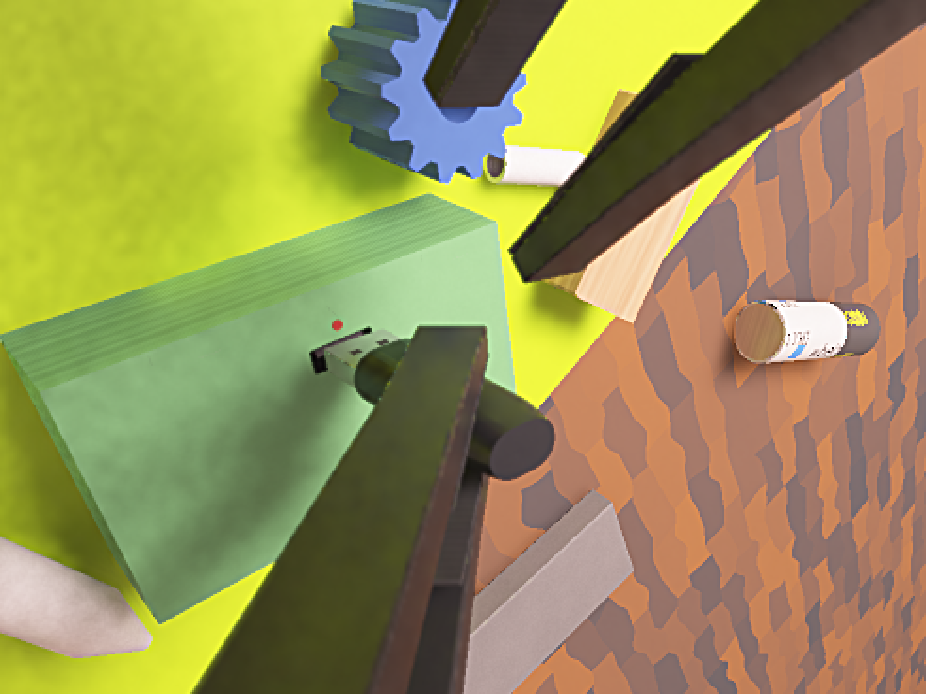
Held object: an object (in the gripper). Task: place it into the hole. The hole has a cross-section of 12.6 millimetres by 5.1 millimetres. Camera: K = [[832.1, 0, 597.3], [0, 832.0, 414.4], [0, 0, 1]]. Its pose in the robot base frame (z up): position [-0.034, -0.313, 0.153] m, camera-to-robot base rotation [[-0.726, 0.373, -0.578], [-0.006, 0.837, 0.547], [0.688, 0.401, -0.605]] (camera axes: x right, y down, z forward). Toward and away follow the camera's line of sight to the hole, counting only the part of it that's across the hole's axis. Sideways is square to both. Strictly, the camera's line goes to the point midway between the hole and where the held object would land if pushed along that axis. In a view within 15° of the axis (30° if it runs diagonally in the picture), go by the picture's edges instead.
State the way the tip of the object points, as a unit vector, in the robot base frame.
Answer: [-0.02, 0.08, -1.00]
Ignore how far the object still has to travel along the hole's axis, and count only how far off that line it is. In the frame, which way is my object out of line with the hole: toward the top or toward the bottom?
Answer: top
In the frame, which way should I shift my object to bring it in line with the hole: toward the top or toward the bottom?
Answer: bottom
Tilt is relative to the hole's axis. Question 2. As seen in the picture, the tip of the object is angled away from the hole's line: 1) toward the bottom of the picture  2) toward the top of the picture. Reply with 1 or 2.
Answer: 1
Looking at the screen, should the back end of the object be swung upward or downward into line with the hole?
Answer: downward
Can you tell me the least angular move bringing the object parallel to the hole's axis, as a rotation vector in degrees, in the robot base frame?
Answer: [-5, -1, 0]
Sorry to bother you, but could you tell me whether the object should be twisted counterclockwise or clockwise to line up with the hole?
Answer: Counterclockwise
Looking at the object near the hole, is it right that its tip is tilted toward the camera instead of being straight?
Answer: No
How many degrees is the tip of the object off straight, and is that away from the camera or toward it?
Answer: 4.2°, away from the camera
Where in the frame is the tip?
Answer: (356, 349)
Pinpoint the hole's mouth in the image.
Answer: (343, 350)
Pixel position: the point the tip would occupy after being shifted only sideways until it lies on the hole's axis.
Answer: (353, 357)
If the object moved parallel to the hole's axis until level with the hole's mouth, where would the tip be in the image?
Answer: (345, 342)
